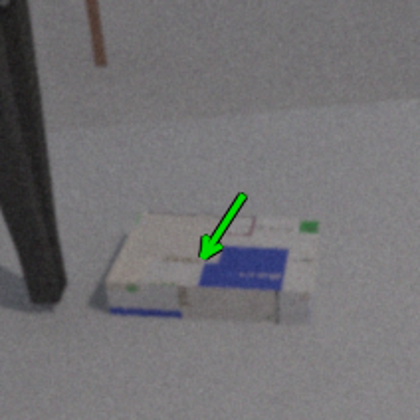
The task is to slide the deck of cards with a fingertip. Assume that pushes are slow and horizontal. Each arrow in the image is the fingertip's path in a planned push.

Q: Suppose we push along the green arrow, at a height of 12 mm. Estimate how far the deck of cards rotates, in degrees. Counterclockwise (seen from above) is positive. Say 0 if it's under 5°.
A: 11
